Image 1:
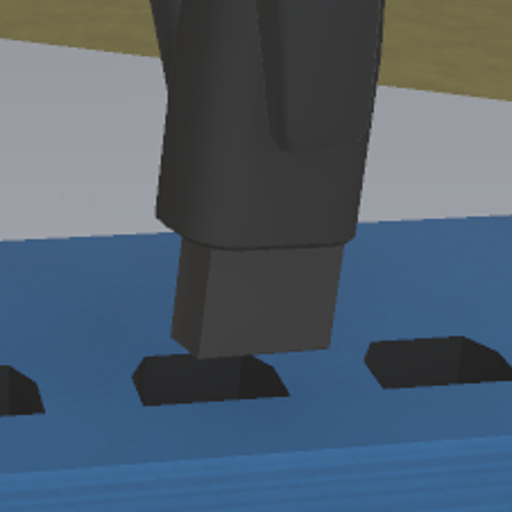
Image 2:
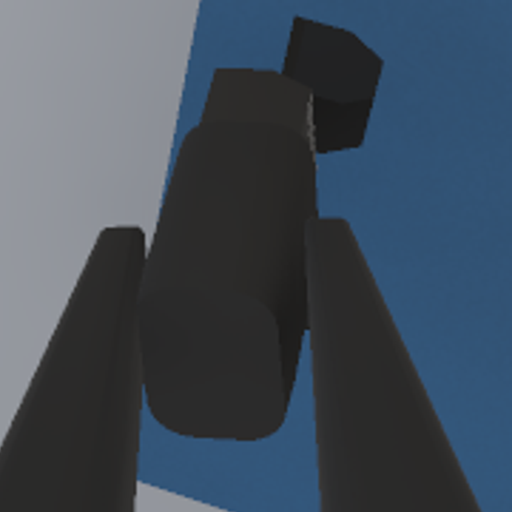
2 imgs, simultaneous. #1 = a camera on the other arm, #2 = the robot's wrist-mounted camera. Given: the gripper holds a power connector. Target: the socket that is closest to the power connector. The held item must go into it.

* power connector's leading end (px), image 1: (240, 337)
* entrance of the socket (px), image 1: (205, 376)
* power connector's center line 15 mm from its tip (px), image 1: (257, 205)
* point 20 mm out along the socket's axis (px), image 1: (215, 214)
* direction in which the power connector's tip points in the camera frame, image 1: [-0.09, 0.97, 0.23]
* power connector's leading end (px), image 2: (267, 127)
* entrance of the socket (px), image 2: (326, 91)
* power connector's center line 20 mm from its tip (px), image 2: (240, 242)
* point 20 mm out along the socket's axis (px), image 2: (286, 180)
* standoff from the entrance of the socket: 0.74 cm
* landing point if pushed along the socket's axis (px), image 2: (282, 96)
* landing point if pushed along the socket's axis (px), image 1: (236, 396)
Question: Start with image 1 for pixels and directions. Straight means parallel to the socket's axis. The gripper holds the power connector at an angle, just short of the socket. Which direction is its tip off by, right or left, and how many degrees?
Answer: Left, 3 degrees
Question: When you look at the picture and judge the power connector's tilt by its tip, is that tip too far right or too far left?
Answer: The tip is too far left.
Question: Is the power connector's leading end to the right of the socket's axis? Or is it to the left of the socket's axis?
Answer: right
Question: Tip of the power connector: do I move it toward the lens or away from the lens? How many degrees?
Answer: Away from the lens, 8°
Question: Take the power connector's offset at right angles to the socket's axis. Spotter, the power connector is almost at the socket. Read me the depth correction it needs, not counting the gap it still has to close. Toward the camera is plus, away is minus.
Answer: -3.9 mm
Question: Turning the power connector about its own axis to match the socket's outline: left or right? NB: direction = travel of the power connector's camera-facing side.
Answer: left
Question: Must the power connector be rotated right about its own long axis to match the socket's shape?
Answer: no
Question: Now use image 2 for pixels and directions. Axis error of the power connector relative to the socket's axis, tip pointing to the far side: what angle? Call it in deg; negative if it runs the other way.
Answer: -4
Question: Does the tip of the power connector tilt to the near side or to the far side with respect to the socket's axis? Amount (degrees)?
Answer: 4 degrees to the near side
